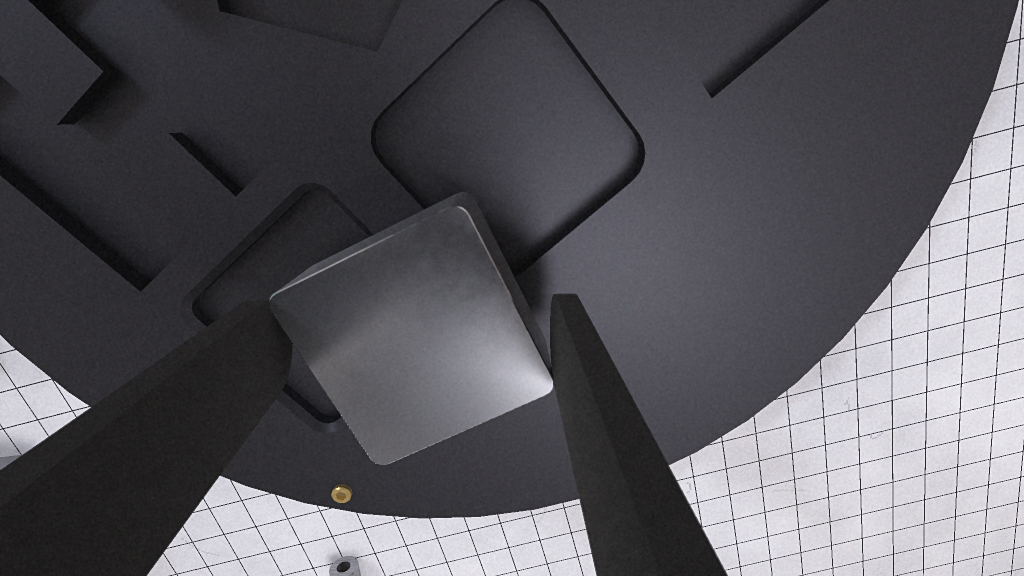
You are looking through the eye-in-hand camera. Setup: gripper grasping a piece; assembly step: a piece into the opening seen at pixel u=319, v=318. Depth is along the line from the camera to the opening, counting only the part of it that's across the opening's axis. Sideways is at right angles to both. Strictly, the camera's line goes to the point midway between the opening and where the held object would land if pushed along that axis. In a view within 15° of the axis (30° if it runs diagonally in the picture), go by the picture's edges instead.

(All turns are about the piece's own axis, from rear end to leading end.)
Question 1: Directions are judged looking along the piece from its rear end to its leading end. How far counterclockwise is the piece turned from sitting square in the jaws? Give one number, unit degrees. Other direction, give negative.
+25

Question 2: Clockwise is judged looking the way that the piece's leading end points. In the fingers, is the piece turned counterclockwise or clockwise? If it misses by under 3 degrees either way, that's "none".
counterclockwise
